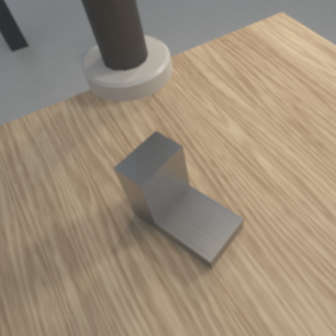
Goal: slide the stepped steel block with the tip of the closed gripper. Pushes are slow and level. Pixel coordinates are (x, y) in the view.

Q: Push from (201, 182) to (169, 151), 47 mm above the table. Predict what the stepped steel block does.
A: It slides, and turns counterclockwise by about 25° (seen from above).
